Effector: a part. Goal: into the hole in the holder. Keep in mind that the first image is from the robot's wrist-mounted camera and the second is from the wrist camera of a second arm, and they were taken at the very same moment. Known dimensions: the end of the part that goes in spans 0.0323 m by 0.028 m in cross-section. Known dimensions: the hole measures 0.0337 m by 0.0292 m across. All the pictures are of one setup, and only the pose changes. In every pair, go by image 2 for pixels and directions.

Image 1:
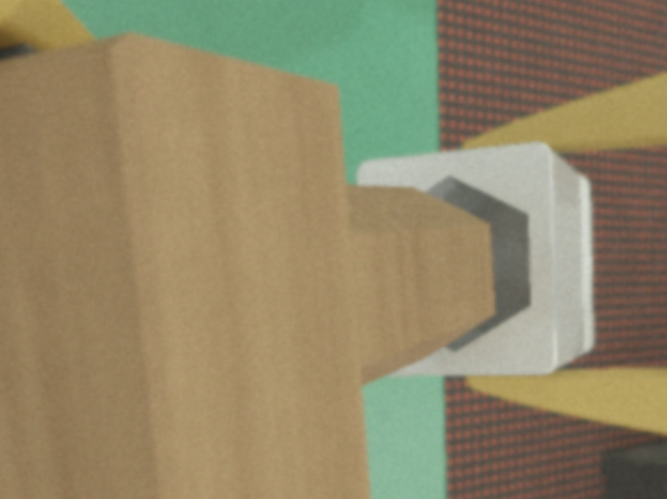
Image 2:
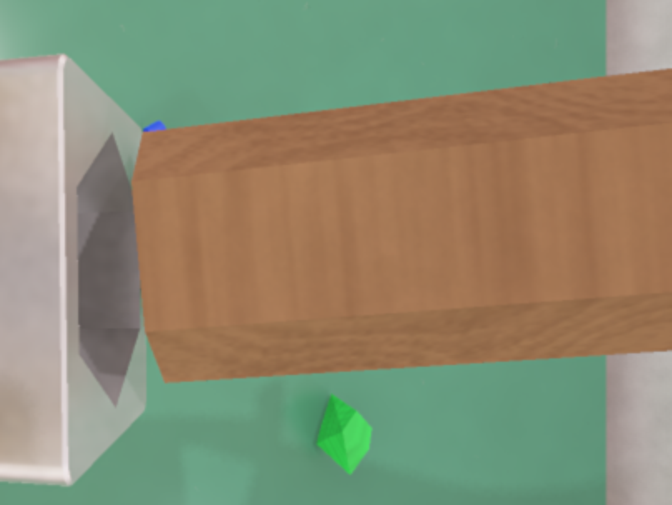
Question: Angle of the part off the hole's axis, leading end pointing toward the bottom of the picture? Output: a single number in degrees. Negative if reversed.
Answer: 4

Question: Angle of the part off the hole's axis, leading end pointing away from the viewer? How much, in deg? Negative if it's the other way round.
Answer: -4
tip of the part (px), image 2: (153, 257)
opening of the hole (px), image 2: (114, 270)
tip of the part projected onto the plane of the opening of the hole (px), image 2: (124, 258)

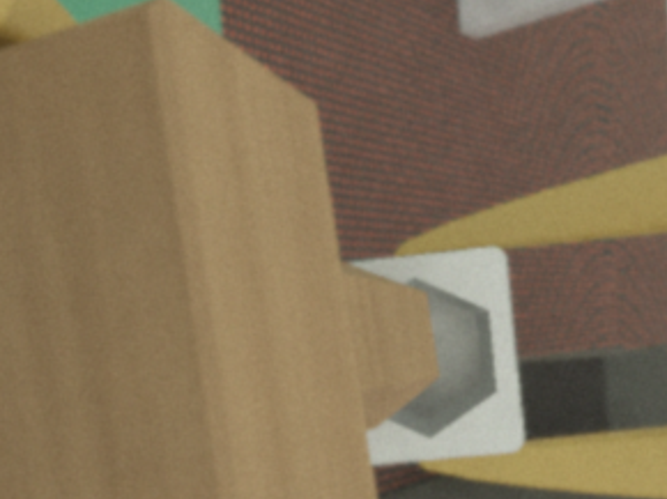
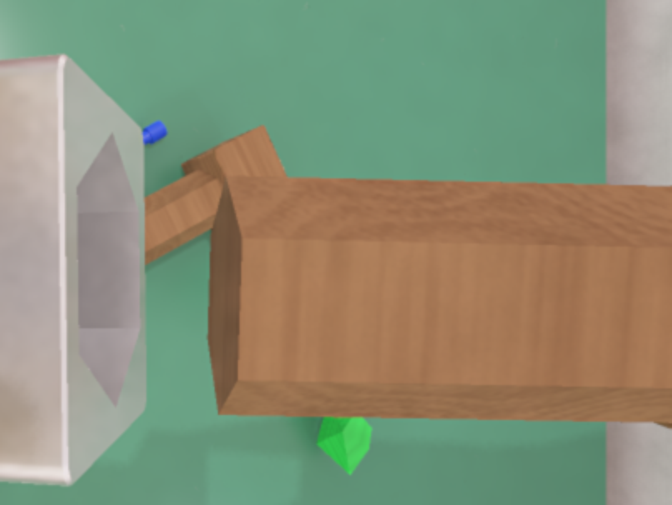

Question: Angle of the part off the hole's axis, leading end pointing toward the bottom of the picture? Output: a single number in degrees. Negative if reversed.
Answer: -2

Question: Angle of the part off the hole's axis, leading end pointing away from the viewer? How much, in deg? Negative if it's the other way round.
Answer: -14
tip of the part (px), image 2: (222, 297)
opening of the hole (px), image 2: (114, 270)
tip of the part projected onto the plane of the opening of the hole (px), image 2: (134, 297)

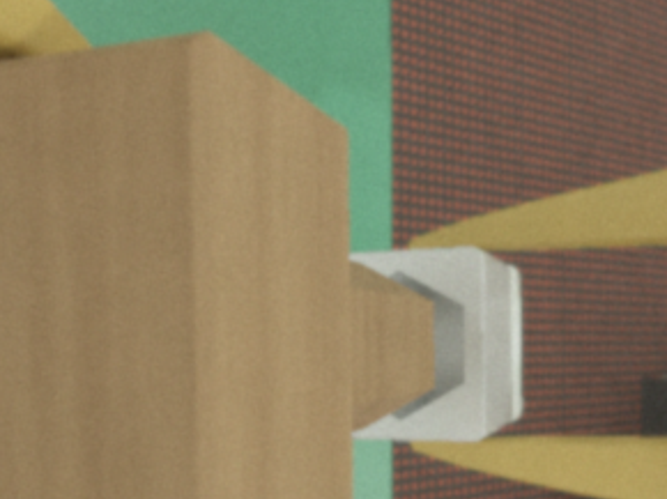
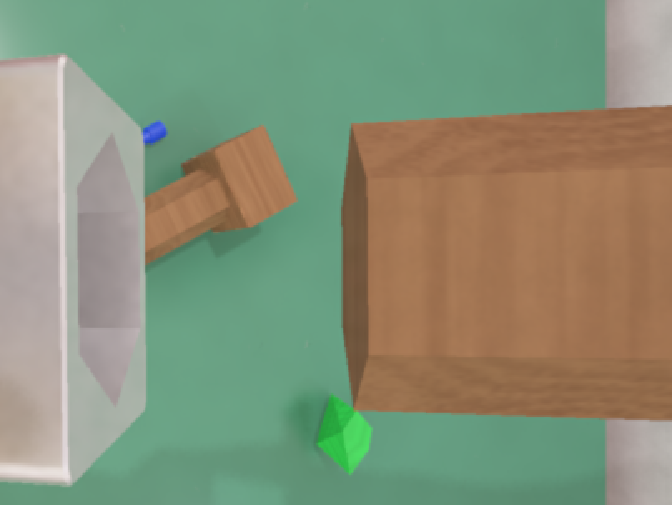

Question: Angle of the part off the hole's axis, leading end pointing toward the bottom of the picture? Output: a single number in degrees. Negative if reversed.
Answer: 0

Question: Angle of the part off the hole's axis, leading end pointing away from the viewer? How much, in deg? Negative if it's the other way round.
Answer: 0
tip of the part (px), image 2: (352, 267)
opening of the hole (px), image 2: (114, 270)
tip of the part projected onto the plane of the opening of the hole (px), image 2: (114, 270)

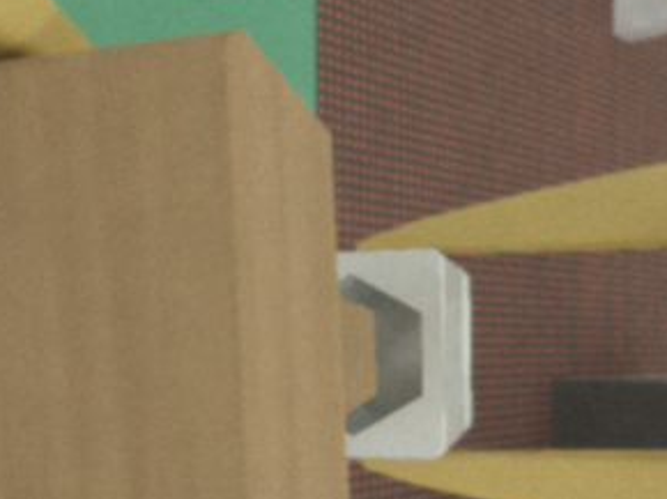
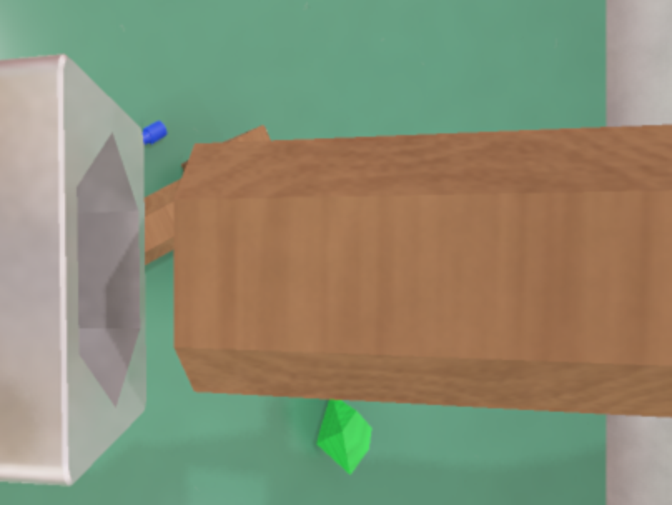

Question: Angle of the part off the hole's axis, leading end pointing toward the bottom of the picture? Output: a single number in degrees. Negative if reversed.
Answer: -1

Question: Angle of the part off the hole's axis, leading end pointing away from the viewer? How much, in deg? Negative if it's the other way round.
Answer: 2
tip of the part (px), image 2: (194, 269)
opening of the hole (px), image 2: (114, 270)
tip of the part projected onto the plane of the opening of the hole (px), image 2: (128, 269)

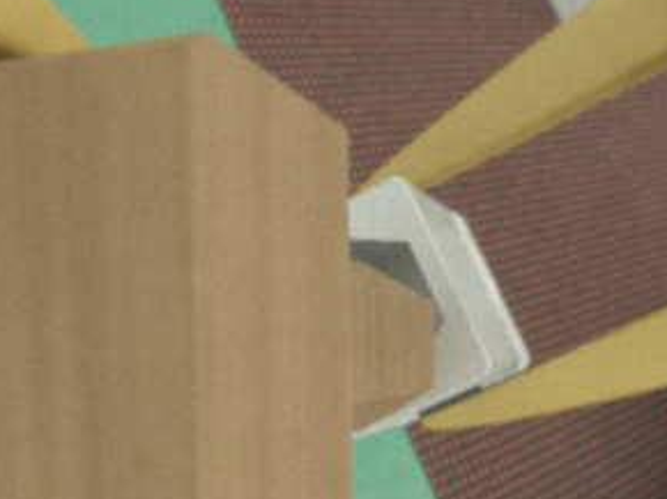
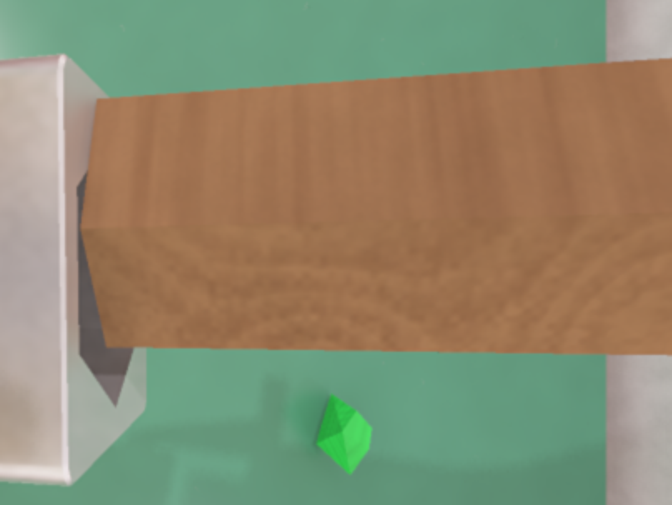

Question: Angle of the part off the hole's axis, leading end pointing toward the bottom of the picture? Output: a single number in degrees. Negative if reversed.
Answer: 0

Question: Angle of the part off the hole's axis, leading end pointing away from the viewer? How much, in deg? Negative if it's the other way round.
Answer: 0
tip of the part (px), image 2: (118, 223)
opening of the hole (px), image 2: (114, 270)
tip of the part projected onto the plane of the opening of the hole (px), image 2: (117, 223)
